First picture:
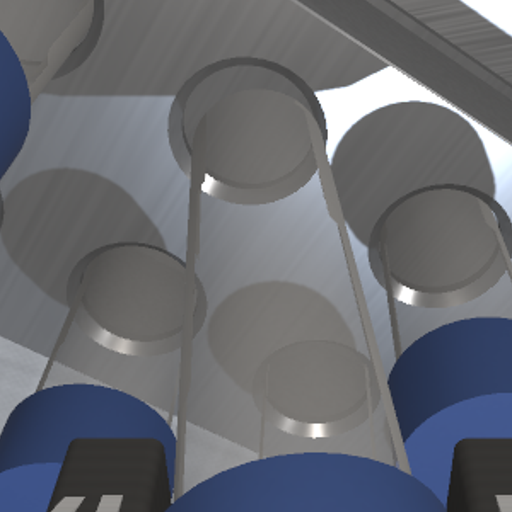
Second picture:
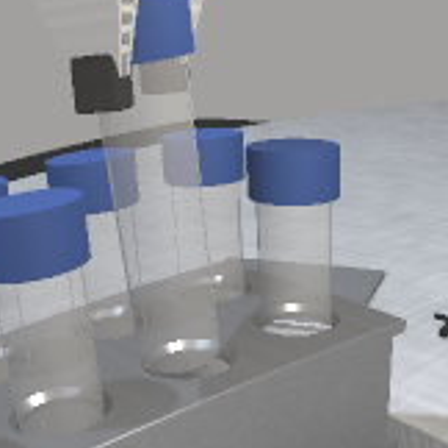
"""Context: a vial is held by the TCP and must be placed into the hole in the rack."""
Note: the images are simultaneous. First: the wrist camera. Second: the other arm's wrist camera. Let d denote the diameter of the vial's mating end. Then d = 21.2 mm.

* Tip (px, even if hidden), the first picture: (257, 149)
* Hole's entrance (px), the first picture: (247, 135)
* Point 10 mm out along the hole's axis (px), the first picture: (243, 161)
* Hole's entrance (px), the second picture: (189, 358)
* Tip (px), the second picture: (180, 355)
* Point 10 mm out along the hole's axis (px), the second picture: (186, 323)
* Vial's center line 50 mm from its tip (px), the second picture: (154, 175)
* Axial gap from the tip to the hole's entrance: 1.4 mm
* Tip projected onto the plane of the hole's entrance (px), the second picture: (180, 360)
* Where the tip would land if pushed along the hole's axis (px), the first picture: (258, 145)
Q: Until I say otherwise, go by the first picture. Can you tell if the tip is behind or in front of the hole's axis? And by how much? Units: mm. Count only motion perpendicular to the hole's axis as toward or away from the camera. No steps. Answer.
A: Behind, 1.6 mm
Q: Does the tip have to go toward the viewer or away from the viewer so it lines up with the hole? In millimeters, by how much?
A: Toward, 1.6 mm
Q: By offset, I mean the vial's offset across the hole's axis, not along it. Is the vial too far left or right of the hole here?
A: right
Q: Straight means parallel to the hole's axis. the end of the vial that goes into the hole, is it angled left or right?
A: left
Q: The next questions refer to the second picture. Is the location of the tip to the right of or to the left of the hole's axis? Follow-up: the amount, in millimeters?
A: Left, 2.4 mm
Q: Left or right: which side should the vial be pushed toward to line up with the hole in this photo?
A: right
